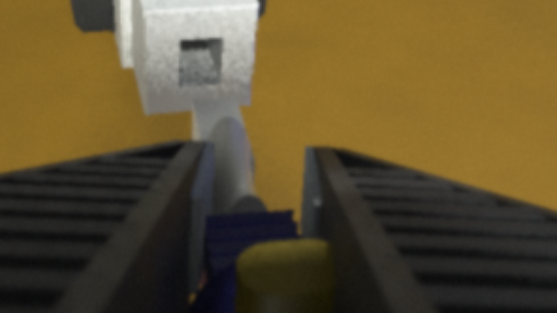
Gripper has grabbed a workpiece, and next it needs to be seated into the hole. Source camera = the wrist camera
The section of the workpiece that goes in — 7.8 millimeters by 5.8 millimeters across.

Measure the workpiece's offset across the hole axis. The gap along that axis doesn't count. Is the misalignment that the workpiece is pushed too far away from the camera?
Yes
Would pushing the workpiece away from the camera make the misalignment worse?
Yes
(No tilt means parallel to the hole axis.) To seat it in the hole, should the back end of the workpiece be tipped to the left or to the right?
right
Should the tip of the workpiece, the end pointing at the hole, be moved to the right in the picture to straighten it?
No
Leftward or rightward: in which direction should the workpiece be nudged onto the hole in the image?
Rightward
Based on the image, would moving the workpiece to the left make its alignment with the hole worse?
Yes
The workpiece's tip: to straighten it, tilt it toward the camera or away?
Toward, by 10°.
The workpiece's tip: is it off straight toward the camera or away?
Away, by 10°.
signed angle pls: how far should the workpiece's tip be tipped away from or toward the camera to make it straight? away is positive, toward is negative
-10°
